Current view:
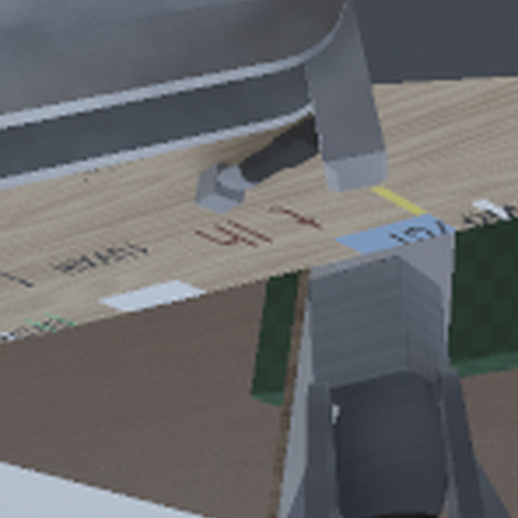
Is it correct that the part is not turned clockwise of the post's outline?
Yes

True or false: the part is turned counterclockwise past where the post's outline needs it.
True

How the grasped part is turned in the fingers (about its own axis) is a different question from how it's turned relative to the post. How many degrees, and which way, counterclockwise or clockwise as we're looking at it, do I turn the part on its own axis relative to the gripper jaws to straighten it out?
26 degrees clockwise

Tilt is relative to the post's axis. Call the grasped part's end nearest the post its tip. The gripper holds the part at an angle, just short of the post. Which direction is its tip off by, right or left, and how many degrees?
Right, 7 degrees

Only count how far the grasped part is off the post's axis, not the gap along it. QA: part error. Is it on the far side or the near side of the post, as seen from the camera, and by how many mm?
Far side, 12 mm

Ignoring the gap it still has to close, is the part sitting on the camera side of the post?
No

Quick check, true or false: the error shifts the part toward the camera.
False
